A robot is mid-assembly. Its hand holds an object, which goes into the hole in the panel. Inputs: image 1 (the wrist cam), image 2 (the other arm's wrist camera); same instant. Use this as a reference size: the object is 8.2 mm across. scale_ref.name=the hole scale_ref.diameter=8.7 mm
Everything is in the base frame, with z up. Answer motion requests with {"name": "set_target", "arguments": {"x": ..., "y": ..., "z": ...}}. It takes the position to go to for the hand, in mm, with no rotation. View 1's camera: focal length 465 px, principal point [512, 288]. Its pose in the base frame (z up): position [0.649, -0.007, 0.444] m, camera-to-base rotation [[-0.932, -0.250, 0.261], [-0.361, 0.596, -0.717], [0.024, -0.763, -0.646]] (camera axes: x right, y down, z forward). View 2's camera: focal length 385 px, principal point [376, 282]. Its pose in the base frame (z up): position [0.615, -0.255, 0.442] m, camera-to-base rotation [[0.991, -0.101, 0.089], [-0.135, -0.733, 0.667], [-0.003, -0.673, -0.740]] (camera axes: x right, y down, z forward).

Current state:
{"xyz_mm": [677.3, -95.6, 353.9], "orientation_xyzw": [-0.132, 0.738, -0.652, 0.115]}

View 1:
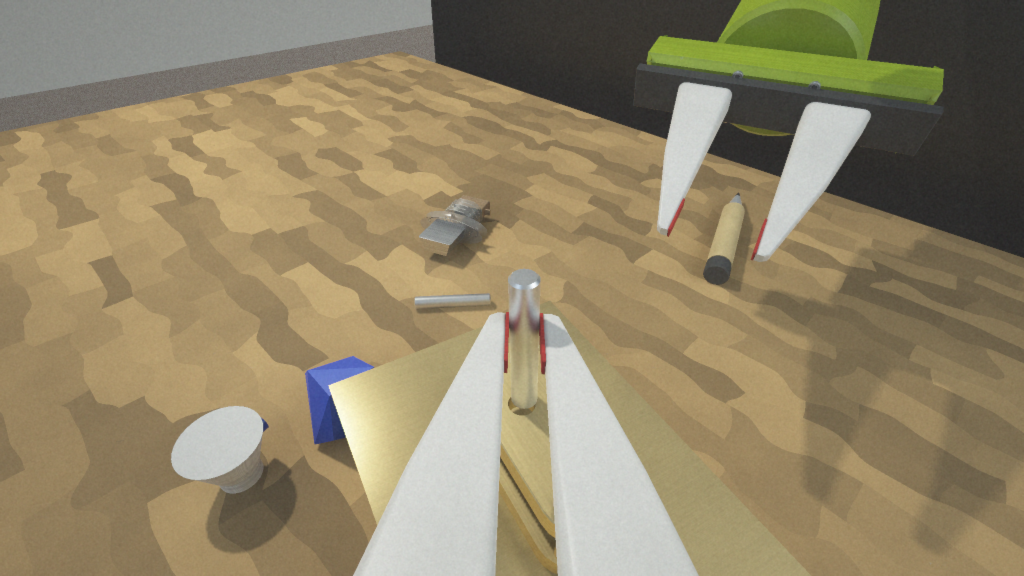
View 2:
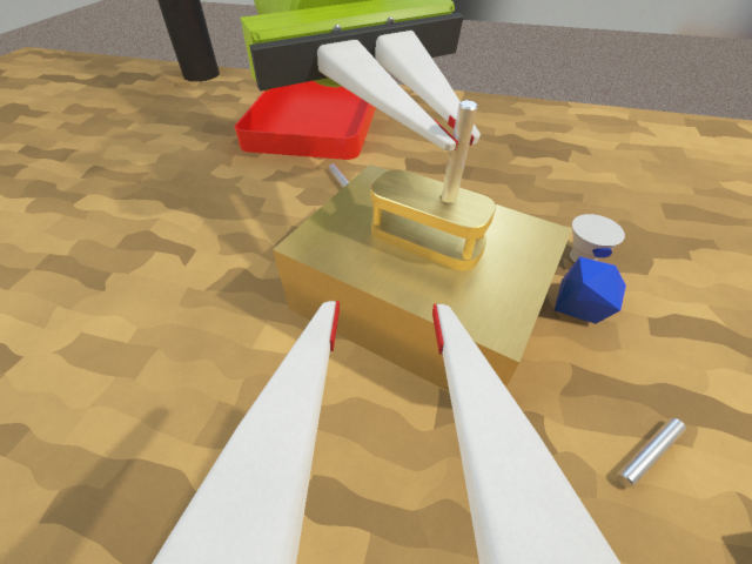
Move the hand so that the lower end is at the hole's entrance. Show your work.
Now at [677.3, -95.6, 353.9]
Move by [0.2, 1.7, -0.3]
x: 677.3 + 0.2 = 677.5
y: -95.6 + 1.7 = -93.9
z: 353.9 - 0.3 = 353.6
So: {"name": "set_target", "arguments": {"x": 677.5, "y": -93.9, "z": 353.6}}
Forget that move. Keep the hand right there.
{"name": "set_target", "arguments": {"x": 677.3, "y": -95.6, "z": 353.9}}
